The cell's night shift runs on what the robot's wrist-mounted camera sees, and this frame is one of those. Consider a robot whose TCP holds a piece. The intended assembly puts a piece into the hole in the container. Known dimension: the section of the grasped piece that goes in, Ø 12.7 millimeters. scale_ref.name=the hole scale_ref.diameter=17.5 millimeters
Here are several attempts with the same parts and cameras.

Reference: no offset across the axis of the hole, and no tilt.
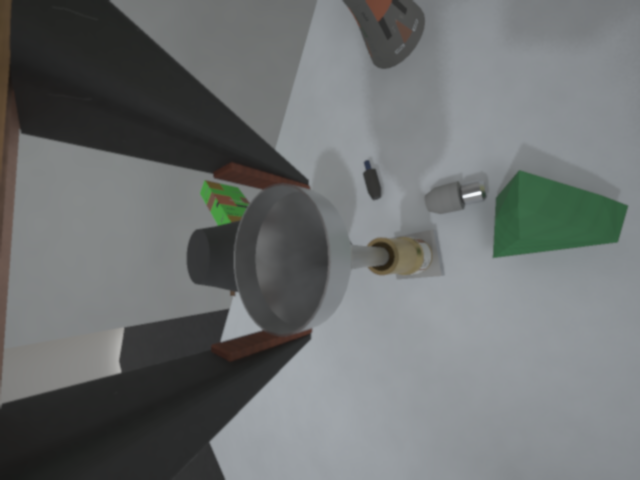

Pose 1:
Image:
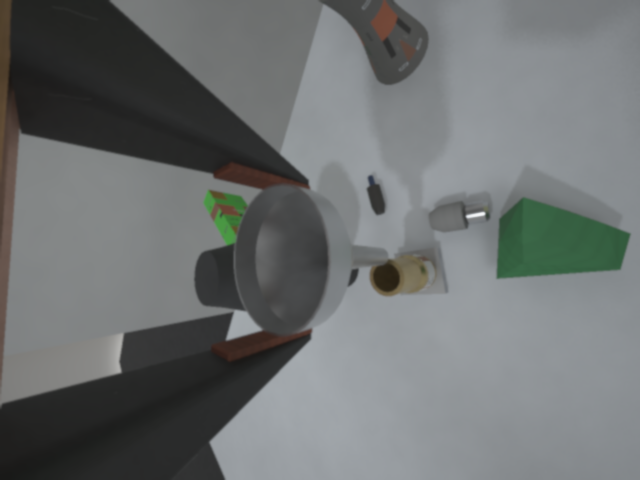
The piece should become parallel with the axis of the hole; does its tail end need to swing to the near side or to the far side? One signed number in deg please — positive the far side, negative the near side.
0.0
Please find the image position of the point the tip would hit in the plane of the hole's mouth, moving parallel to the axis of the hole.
[384, 256]
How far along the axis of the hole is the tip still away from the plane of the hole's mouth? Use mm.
5 mm

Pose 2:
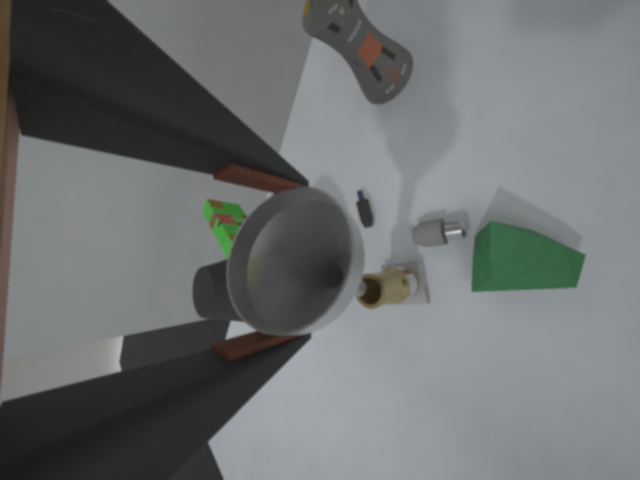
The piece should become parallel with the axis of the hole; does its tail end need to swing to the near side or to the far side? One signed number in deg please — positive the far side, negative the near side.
16.5
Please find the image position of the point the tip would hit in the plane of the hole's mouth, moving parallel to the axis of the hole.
[368, 285]
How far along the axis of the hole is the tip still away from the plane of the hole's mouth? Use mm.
13 mm

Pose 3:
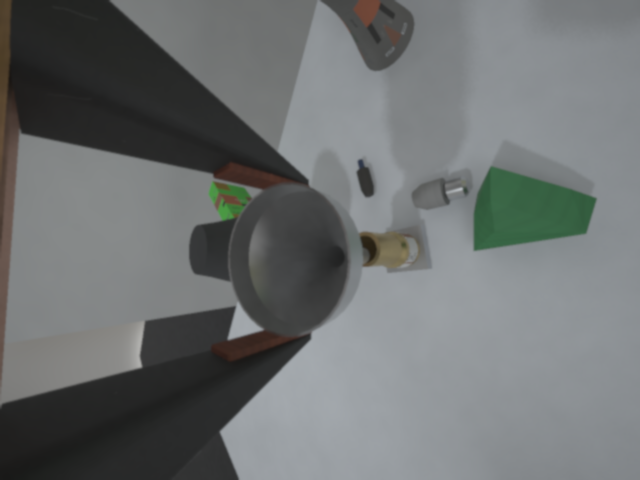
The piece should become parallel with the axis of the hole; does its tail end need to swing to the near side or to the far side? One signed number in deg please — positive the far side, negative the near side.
14.4
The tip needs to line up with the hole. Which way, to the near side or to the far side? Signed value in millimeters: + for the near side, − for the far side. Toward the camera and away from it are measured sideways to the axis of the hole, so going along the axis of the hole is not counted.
0
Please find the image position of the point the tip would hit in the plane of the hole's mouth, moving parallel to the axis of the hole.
[364, 255]
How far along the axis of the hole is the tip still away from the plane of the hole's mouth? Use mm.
3 mm
